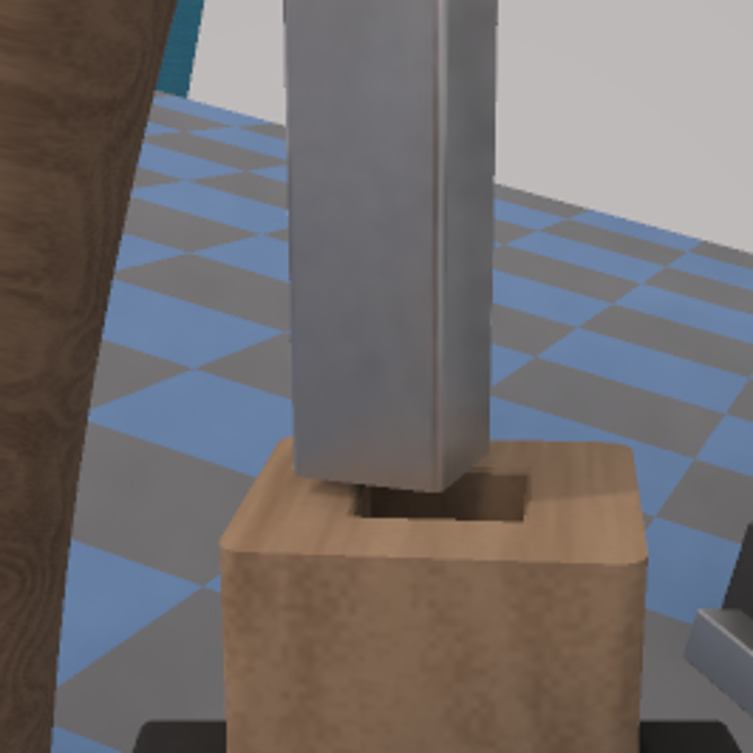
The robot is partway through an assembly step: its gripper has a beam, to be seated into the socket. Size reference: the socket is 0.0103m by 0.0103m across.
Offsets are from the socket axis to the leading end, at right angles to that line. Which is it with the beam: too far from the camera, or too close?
Too far from the camera, 2 mm.

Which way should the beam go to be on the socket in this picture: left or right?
right
